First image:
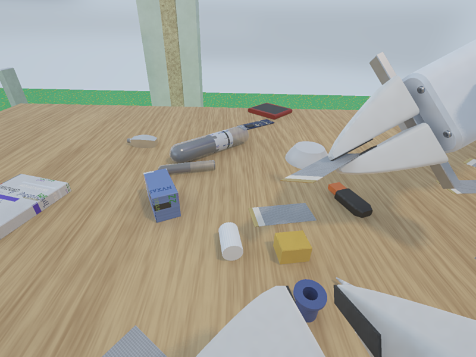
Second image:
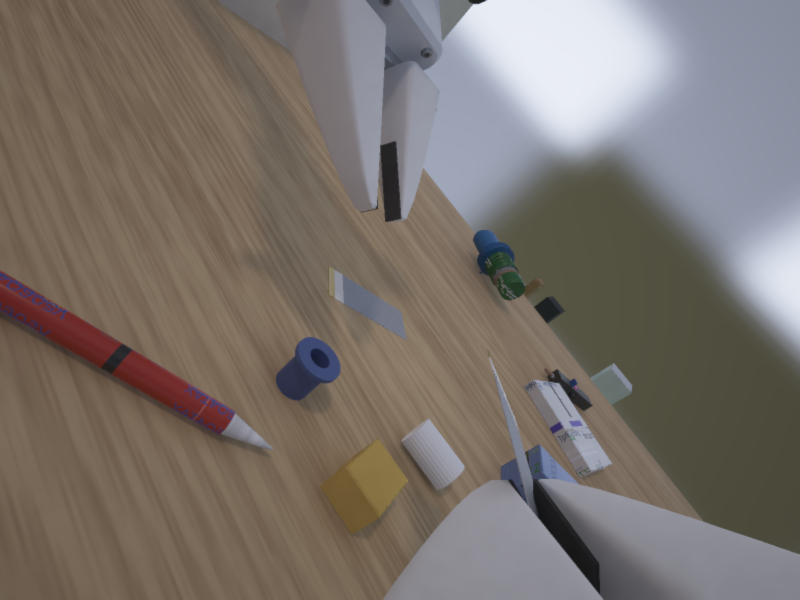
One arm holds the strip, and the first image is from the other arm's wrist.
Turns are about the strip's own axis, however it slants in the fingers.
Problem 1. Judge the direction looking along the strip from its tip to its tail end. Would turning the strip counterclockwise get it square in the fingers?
yes
